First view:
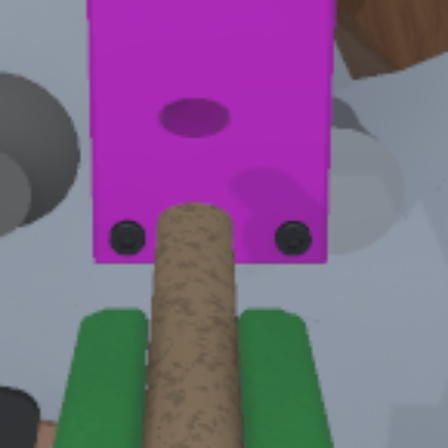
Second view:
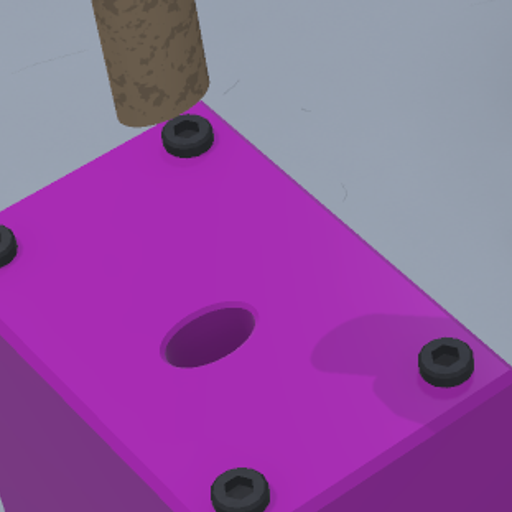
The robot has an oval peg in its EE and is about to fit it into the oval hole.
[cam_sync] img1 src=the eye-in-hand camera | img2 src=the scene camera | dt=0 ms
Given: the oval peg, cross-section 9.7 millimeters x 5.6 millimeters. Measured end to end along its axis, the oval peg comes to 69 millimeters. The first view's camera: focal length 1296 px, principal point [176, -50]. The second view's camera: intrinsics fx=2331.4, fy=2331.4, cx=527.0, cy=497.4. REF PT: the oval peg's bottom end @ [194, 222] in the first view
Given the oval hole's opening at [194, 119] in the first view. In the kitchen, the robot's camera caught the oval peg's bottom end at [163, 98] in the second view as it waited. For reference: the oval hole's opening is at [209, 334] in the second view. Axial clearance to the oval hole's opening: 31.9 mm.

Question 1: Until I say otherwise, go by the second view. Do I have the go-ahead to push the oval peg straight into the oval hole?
Yes. It's lined up and straight, so slide it straight in.
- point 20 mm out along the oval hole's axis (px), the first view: [194, 180]
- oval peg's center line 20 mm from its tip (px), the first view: [194, 308]
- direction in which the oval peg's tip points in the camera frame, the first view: [0.02, -0.29, 0.96]
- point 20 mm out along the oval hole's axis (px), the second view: [182, 192]
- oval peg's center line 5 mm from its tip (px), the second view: [155, 57]
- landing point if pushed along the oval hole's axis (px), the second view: [209, 334]
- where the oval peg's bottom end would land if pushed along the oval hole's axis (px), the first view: [194, 119]
